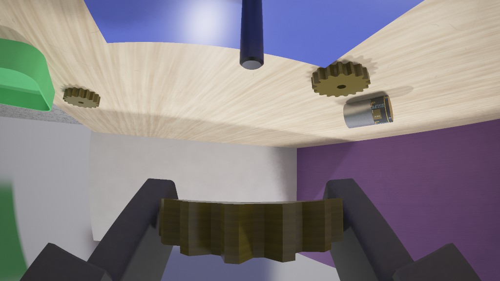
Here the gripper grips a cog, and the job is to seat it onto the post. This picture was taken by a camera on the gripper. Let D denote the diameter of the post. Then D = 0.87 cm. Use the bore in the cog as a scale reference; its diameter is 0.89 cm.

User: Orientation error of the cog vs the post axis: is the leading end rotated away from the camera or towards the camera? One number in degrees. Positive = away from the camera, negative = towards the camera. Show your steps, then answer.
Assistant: Leading end at (251, 202)
10 mm back along its center line: (251, 233)
If it were straight, that would be at (250, 232)
The difference has a component of 1.9 px towards the camera
At about 1.06 px/mm, that's 1.9 / 1.06 = 1.8 mm
Its back end leans asin(1.8 / 10) = 10° that way, so its leading end points away from the camera
Final answer: +10
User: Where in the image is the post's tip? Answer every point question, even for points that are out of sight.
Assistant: (251, 65)
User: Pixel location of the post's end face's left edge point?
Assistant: (242, 65)
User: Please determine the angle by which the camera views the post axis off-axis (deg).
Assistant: 60°
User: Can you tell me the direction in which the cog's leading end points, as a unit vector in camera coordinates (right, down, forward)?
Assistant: [0.00, -0.95, 0.32]
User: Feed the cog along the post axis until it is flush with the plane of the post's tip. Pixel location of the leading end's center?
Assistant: (252, 65)
